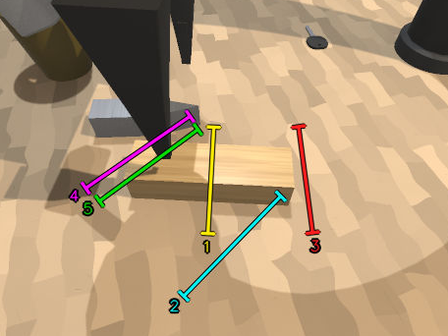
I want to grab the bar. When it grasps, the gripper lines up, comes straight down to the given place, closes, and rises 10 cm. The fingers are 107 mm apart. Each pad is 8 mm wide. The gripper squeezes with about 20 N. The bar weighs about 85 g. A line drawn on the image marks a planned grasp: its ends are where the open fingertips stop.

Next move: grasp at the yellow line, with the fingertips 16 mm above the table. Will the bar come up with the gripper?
Yes
